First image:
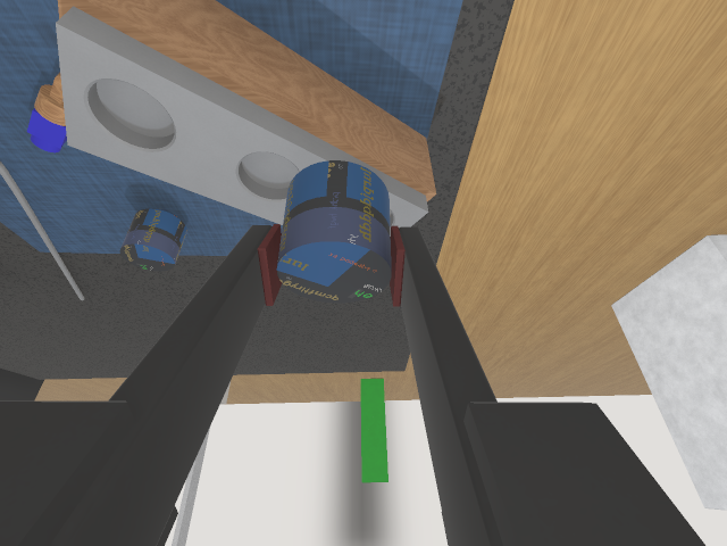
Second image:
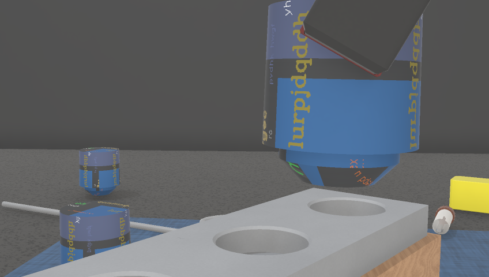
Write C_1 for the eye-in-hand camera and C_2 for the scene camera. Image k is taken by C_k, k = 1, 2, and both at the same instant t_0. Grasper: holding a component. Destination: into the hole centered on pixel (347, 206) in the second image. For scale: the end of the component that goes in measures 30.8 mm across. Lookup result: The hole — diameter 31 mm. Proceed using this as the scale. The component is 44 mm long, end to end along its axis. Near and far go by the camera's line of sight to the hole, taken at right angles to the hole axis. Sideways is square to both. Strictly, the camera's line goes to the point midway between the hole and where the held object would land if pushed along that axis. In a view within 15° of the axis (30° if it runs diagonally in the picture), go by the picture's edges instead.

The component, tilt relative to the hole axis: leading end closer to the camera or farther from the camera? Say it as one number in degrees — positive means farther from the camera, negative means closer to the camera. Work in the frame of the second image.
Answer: -1
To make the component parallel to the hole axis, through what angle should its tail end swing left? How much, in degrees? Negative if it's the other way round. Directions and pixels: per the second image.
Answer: 1
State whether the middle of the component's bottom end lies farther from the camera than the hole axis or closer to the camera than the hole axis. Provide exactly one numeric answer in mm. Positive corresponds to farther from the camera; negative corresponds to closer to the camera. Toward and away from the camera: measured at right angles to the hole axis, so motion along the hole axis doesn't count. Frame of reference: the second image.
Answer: -87.4
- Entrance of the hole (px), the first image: (132, 119)
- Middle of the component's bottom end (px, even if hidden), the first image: (339, 185)
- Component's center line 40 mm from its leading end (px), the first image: (335, 266)
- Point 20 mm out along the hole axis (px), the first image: (114, 150)
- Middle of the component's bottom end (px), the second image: (337, 180)
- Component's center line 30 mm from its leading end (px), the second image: (341, 63)
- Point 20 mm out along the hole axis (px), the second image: (348, 158)
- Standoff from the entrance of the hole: 27.5 mm
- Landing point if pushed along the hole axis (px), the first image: (340, 142)
